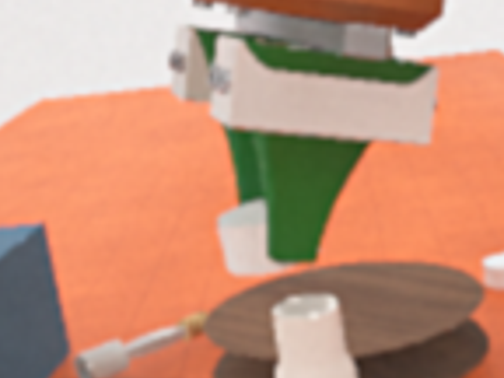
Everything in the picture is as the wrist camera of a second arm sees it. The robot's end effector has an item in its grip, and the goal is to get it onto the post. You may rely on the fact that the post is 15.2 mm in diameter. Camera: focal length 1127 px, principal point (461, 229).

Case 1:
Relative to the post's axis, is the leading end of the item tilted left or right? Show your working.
Leading end at (274, 258)
10 mm back along its center line: (265, 217)
If it were straight, that would be at (268, 216)
The difference has a component of 3.1 px left
At about 4.42 px/mm, that's 3.1 / 4.42 = 0.7 mm
Its tail end leans asin(0.7 / 10) = 4° that way, so its leading end points right
Answer: right
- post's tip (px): (305, 305)
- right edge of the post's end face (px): (338, 300)
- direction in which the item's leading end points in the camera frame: [0.16, 0.94, 0.30]
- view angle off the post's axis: 71 degrees
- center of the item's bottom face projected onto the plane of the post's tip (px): (281, 303)
